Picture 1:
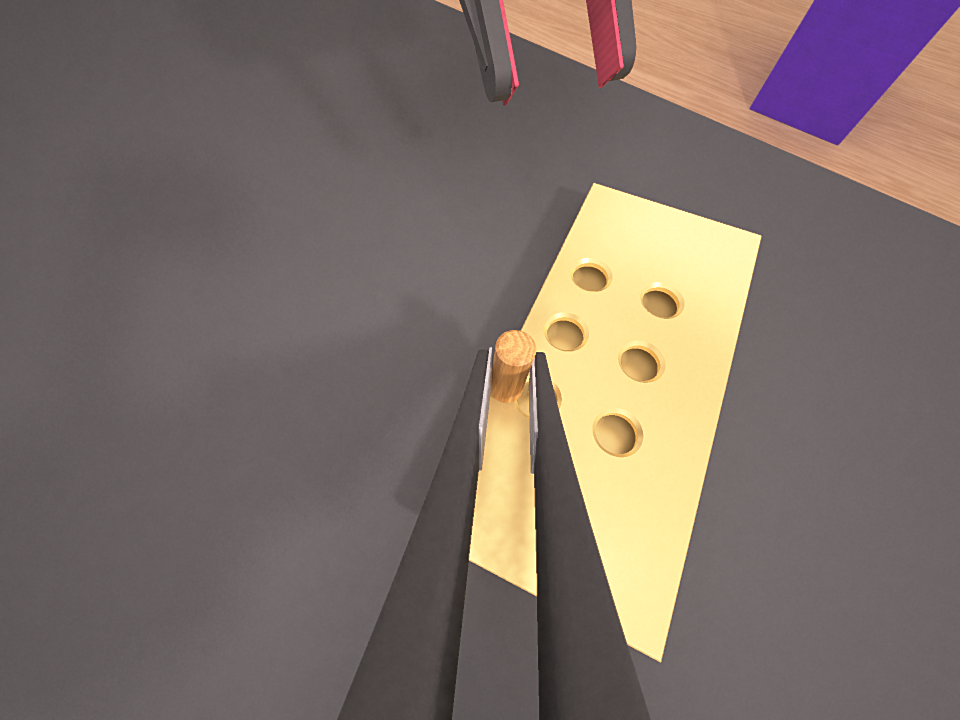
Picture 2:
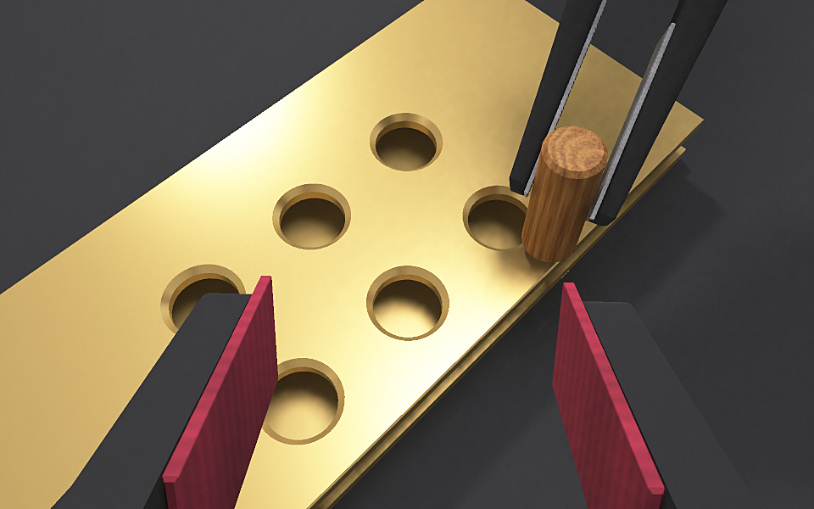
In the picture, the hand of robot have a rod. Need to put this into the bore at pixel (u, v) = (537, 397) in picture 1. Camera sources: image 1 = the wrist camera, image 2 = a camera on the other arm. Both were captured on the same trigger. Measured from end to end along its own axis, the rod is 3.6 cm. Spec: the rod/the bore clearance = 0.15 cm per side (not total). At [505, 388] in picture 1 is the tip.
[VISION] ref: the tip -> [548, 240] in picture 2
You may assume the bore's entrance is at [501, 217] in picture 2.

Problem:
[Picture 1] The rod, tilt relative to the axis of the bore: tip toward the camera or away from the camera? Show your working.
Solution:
Tip at [505, 388]
30 mm back along its center line: [514, 354]
If it were straight, that would be at [510, 355]
The difference has a component of 2.2 px away from the camera
At about 2.73 px/mm, that's 2.2 / 2.73 = 0.8 mm
Its tail end leans asin(0.8 / 30) = 2° that way, so its tip points toward the camera
So: Toward
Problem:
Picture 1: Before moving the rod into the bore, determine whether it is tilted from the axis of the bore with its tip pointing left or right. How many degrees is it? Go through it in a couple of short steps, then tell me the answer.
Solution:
Tip at [505, 388]
30 mm back along its center line: [514, 354]
If it were straight, that would be at [510, 355]
The difference has a component of 3.8 px right
At about 3.04 px/mm, that's 3.8 / 3.04 = 1.2 mm
Its tail end leans asin(1.2 / 30) = 2° that way, so its tip points left
So: 2° left
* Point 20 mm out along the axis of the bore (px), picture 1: [544, 377]
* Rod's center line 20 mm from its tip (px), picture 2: [562, 193]
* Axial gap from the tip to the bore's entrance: 1.3 mm
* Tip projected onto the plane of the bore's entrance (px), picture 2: [547, 243]
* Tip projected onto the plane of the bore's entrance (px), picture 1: [505, 389]
